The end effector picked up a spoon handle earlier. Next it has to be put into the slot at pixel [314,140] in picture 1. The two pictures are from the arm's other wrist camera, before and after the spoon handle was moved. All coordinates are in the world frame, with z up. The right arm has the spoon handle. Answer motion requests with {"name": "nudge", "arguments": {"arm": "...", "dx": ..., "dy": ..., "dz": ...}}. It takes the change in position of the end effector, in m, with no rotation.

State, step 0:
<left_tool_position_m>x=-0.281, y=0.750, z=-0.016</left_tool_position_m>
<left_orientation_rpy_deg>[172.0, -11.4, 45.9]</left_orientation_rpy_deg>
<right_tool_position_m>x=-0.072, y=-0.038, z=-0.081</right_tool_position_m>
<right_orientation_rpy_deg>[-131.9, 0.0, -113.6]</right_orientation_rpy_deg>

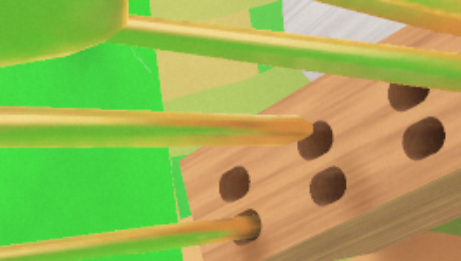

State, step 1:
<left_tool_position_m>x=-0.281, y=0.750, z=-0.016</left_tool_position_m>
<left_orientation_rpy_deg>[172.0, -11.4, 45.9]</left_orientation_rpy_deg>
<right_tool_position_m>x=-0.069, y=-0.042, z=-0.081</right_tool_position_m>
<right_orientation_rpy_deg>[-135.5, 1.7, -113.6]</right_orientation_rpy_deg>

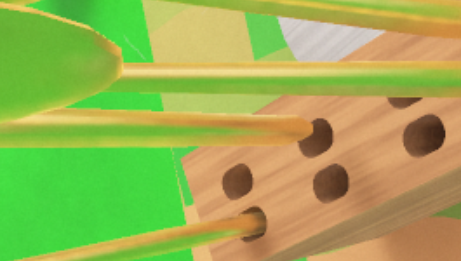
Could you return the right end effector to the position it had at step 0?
{"name": "nudge", "arguments": {"arm": "right", "dx": -0.003, "dy": 0.004, "dz": 0.000}}
